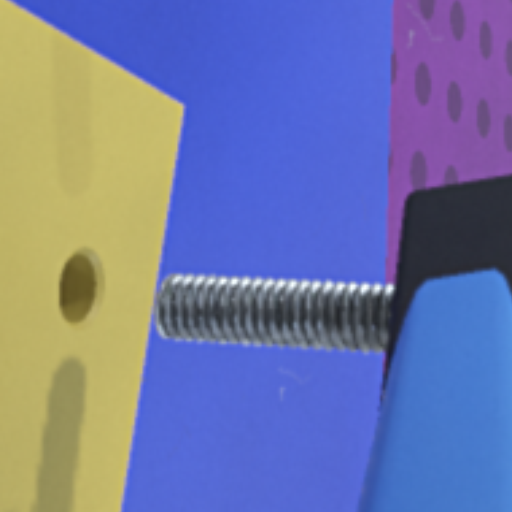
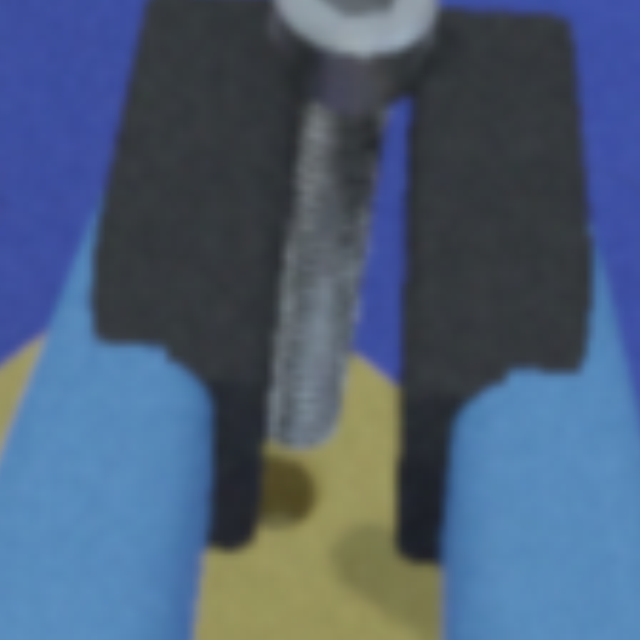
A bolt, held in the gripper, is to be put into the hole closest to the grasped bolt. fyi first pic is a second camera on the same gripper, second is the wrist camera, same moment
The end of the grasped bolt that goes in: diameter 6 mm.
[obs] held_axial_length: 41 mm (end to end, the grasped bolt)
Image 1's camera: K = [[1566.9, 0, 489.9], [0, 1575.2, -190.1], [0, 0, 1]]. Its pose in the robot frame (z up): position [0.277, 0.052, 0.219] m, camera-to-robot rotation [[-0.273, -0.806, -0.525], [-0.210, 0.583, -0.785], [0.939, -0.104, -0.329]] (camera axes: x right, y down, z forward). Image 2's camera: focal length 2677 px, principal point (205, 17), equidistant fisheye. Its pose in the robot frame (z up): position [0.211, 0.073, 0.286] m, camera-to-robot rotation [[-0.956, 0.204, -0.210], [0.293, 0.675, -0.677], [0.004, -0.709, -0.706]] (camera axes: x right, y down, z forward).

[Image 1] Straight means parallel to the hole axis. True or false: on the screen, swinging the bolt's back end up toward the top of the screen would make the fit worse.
False

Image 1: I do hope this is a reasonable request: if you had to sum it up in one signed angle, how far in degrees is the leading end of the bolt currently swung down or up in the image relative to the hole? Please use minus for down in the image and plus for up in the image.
+3°

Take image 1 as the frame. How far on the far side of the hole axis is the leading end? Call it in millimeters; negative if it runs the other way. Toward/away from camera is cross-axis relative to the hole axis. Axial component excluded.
0

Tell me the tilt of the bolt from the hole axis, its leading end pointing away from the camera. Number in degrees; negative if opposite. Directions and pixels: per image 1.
-1

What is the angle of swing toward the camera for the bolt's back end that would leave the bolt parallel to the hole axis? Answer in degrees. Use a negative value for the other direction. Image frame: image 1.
1
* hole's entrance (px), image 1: (82, 288)
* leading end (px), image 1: (168, 306)
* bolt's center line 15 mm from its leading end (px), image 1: (315, 314)
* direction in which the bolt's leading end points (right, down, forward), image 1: [-0.95, 0.05, 0.32]
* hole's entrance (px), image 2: (274, 487)
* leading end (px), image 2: (296, 418)
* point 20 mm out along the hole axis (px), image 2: (281, 310)
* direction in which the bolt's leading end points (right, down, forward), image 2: [-0.06, 0.70, 0.71]
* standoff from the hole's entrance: 10 mm
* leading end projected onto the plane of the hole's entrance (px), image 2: (292, 498)
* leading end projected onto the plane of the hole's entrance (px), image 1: (80, 306)
